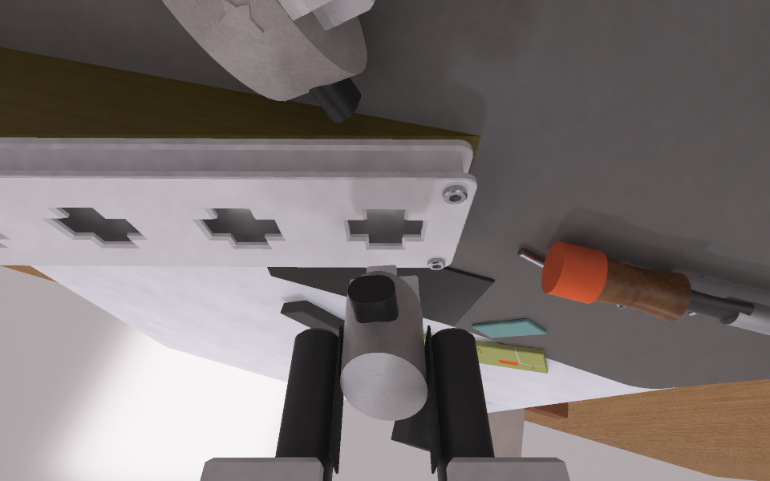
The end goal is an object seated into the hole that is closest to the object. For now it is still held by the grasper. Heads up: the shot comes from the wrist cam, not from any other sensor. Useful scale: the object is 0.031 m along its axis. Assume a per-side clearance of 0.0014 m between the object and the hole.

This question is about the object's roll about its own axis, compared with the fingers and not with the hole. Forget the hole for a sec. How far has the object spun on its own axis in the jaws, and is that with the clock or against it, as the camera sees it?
6 degrees against the clock

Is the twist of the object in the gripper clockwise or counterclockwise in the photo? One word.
counterclockwise

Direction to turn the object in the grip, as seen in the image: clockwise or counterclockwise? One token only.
clockwise

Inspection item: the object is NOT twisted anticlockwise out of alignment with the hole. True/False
False

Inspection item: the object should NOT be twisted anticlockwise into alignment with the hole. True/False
True

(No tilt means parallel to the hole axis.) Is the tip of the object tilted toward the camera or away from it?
away

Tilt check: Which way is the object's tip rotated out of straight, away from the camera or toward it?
The tip is rotated 13° away from the camera.

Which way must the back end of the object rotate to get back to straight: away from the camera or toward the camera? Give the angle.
Away from the camera, 13°

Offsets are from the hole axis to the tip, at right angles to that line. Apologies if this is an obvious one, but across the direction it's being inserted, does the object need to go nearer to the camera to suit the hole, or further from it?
nearer

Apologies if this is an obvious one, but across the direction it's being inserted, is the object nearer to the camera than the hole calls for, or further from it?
further
